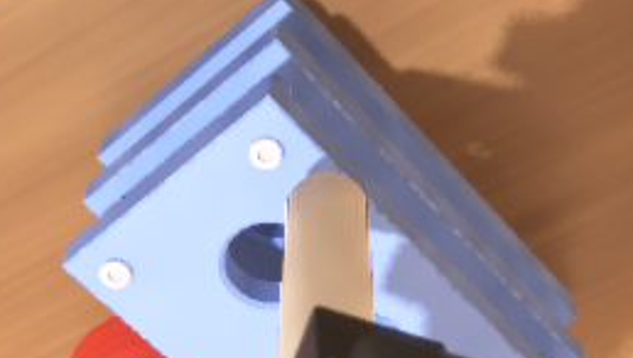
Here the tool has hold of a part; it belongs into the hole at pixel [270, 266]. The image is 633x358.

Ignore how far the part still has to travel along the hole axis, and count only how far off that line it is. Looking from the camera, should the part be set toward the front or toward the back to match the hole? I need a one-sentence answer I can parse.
It should be set toward the back.
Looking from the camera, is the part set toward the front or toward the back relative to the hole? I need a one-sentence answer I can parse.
It is set toward the front.
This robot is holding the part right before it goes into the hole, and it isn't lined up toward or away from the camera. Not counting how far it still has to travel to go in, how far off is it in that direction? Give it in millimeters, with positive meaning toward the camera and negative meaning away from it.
+14 mm
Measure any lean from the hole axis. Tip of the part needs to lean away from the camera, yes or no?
No
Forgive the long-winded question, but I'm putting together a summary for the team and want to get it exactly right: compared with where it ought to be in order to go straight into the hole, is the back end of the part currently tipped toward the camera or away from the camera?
Toward
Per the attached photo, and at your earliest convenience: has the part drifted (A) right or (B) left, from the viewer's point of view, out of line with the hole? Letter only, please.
A
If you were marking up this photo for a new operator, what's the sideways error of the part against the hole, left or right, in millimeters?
Right, 7 mm
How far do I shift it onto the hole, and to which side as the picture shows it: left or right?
7 mm to the left
